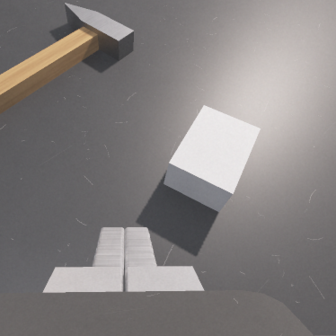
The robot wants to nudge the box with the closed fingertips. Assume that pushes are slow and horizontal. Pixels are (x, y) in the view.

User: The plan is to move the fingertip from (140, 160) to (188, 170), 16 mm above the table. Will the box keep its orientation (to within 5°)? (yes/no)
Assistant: no
